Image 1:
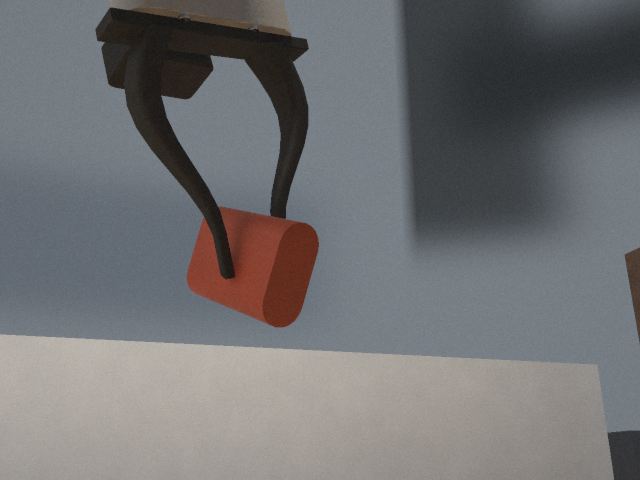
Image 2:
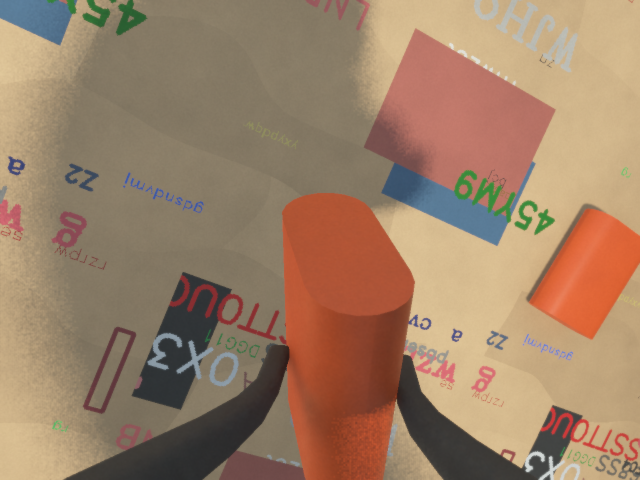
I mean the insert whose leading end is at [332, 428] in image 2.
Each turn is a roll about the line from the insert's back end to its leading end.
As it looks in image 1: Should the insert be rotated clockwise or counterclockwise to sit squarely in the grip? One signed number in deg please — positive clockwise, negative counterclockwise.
-18
